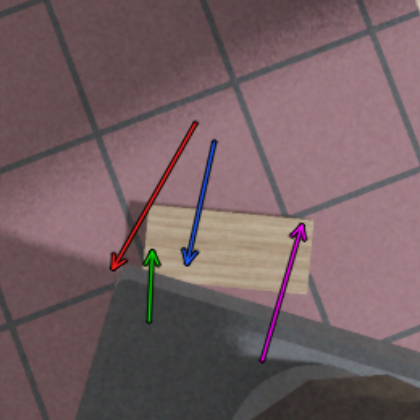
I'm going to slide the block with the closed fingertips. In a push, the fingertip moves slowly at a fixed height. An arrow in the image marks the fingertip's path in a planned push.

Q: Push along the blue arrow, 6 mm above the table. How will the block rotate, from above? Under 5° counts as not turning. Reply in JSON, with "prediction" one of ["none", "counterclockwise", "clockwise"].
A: {"prediction": "counterclockwise"}
